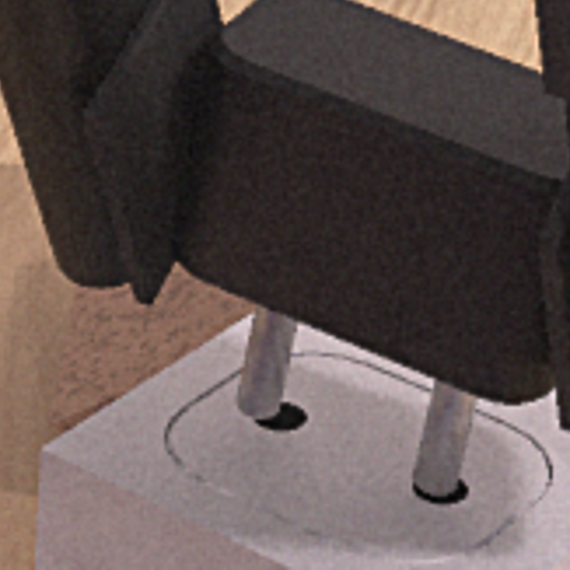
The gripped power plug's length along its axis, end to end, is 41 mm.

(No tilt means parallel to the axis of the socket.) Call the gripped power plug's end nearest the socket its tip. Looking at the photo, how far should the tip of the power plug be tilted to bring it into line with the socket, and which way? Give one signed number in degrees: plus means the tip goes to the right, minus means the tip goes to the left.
6.3°

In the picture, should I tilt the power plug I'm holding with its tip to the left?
No

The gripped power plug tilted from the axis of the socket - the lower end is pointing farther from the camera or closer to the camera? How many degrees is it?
3.6° farther

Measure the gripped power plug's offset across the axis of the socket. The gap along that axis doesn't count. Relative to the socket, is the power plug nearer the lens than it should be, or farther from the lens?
Nearer

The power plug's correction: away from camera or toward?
Away from the camera.

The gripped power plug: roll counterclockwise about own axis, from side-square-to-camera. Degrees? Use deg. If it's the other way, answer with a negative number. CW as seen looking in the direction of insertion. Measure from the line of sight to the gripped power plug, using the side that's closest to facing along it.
-16.6

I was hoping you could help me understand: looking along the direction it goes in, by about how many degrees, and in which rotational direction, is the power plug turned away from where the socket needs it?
11.0° counterclockwise

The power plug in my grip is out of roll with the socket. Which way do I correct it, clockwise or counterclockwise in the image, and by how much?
Clockwise, by 11.0°.
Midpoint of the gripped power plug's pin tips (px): x=344, y=446
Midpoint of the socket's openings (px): x=358, y=451
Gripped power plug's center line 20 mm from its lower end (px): x=383, y=272
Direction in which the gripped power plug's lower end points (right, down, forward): [-0.20, 0.91, 0.37]
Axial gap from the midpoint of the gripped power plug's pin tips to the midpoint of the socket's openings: 1.5 mm
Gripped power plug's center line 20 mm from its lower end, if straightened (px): x=361, y=262
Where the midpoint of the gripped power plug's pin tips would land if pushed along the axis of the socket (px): x=342, y=460
